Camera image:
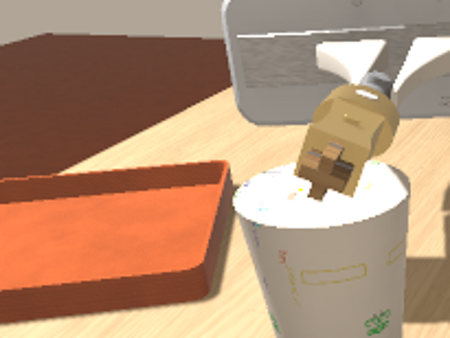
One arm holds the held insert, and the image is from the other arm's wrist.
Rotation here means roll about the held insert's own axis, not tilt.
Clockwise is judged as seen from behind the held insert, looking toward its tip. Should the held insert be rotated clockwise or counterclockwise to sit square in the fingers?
Clockwise
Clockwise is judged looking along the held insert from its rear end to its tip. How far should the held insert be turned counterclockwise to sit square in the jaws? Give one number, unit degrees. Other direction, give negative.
-25
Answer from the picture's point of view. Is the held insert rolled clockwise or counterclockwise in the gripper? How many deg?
Clockwise, 25 degrees
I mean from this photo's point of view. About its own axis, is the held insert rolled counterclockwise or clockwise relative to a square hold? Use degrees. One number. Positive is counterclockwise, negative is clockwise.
-25
